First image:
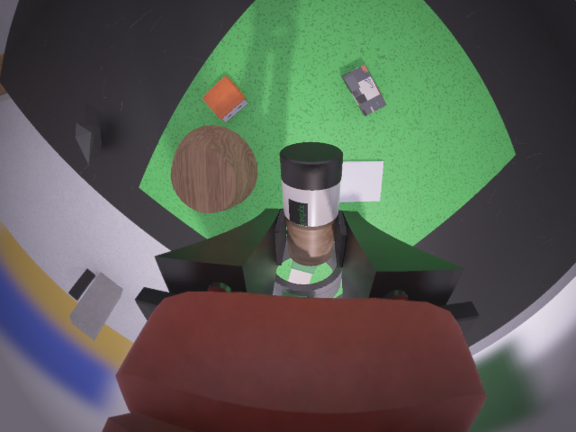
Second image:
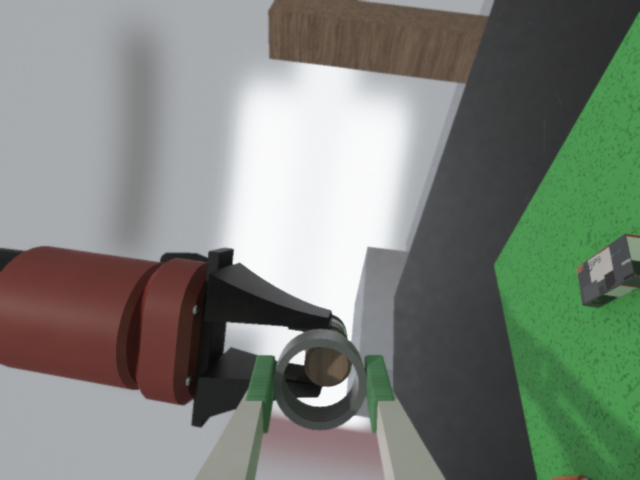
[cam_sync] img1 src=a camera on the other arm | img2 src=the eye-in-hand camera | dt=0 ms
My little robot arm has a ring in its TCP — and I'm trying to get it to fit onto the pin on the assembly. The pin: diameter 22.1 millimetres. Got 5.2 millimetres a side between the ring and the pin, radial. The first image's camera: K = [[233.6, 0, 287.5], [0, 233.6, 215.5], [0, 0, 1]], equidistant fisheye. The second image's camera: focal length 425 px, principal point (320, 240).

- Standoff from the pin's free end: 1 mm
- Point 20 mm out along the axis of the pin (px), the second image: (328, 383)
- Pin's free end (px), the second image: (328, 365)
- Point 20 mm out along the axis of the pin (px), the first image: (309, 278)
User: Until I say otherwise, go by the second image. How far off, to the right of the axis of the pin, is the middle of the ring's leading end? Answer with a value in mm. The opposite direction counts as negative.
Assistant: -4
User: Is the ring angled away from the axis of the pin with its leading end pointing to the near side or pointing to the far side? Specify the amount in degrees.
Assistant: 0 degrees
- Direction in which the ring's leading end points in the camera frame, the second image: [0.00, -0.07, 1.00]
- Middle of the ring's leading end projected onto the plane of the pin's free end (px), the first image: (303, 257)
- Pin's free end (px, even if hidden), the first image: (310, 252)
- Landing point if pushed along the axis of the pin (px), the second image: (319, 371)
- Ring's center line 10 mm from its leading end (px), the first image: (303, 271)
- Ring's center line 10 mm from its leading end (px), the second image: (320, 380)
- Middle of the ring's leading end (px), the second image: (319, 371)
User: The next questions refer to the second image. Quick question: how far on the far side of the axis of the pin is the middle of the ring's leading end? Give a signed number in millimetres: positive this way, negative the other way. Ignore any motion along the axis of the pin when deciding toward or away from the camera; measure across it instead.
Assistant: 3
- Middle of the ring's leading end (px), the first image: (303, 258)
